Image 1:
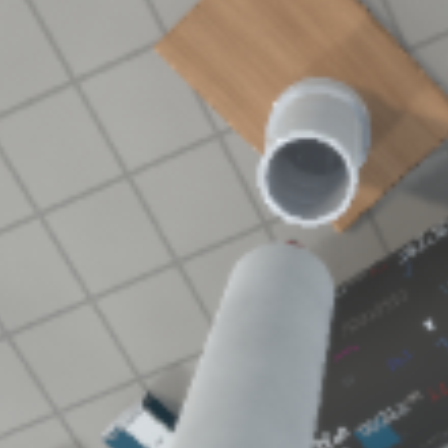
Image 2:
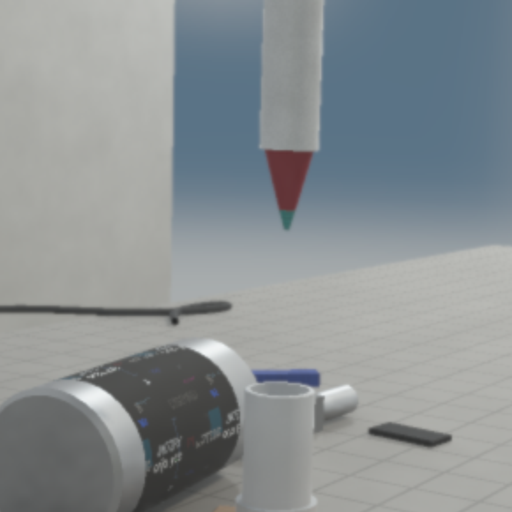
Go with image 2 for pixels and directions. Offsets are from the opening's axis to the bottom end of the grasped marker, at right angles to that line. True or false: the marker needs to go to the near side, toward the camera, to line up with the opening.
False
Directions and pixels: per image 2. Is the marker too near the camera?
Yes
